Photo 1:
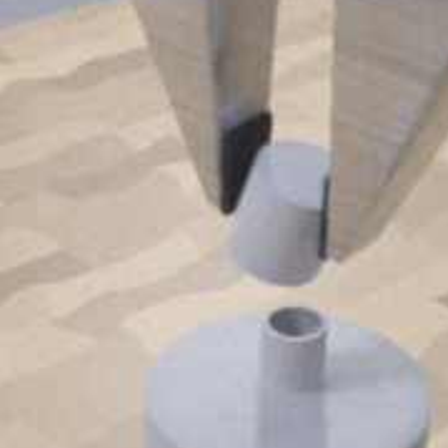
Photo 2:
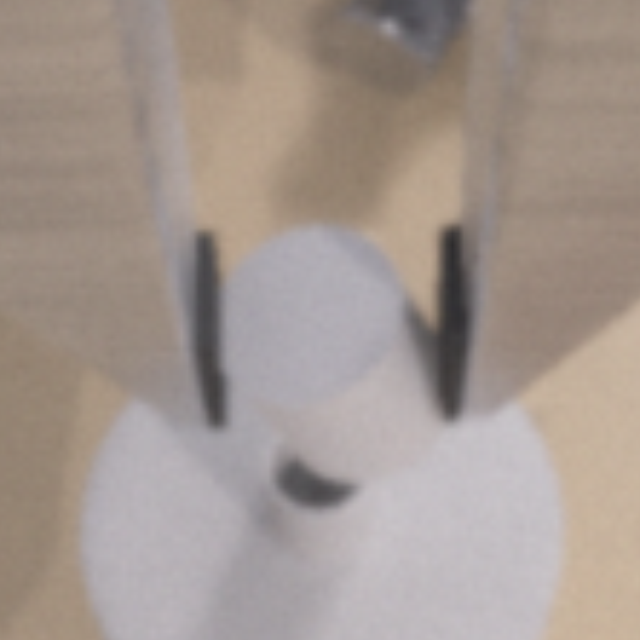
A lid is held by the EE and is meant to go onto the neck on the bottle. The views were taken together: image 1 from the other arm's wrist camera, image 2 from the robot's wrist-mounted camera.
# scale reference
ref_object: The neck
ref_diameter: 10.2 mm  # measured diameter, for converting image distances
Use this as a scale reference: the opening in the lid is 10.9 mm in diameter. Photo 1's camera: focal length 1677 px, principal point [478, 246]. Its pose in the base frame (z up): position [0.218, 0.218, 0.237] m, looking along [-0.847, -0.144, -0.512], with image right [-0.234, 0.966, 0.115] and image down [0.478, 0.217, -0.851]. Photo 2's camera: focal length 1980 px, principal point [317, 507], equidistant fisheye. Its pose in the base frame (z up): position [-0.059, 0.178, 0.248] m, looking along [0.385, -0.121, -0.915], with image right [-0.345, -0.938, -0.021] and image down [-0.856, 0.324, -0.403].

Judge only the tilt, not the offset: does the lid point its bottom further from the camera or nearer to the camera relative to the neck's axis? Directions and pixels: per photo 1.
Further
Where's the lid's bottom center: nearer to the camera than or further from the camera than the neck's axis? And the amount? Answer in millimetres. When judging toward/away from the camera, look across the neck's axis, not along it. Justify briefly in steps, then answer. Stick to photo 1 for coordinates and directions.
Photo 1: bottom at [273, 252], neck at [295, 321]
Photo 2: bottom at [368, 399], neck at [318, 465]
Let g be the gap along the axis, d the offset away from photo 1's camera, and s the offset to the right in photo 1
s ≈ -3.9 mm
In photo 1 it looks 10.2 mm out along the axis: 0.83 g + 0.56 d + 0.01 s = 10.2
In photo 2 it looks 5.2 mm out along the axis: 0.42 g - 0.74 d - 0.52 s = 5.2
Solving: g = 11.0 mm, d = 2.0 mm
So: 2.0 mm further
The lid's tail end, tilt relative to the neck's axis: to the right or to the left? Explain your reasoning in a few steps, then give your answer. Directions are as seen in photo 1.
Bottom at [273, 252]
10 mm back along its center line: [293, 204]
If it were straight, that would be at [277, 195]
The difference has a component of 17.2 px to the right
At about 6.78 px/mm, that's 17.2 / 6.78 = 2.5 mm
Its tail end leans asin(2.5 / 10) = 14° that way, so its bottom points to the left
So: Right
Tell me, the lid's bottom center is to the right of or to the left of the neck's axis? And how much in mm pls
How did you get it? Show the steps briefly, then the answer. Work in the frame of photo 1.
Bottom at [273, 252], neck at [295, 321]
Gap along the axis ≈ 10.9 mm
Pushed straight on, it lands at [269, 313]
Its miss has a component of 25.6 px to the left
Scale that way ≈ 6.51 px/mm
Offset = 25.6 / 6.51 = 3.9 mm
So: 3.9 mm left
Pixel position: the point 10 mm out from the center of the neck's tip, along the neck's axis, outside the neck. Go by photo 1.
[298, 266]
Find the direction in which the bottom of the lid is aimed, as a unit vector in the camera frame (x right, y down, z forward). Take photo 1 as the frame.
[-0.37, 0.72, 0.59]
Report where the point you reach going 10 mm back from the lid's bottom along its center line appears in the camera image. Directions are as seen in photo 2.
[330, 347]
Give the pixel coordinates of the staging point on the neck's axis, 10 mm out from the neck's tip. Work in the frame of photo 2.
[316, 413]
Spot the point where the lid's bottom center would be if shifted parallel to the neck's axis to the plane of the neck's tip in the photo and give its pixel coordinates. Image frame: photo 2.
[368, 455]
